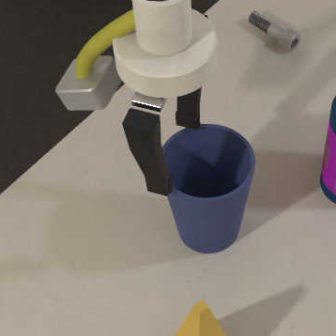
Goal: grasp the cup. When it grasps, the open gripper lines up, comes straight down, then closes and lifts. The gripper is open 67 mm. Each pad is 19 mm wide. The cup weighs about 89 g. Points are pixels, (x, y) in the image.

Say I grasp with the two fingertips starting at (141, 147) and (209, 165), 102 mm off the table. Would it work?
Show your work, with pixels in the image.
Way in: clear.
The fingers overlap it by 8 mm from their tips.
Width at the pads: 5 mm
Once gripped, the pads press on it about 10° from head-on.
Weight: about 89 g
Center of mass: (207, 197), 41 mm horizontally from the middle of where it's gripped
The pads can hold that.
Answer: Yes.
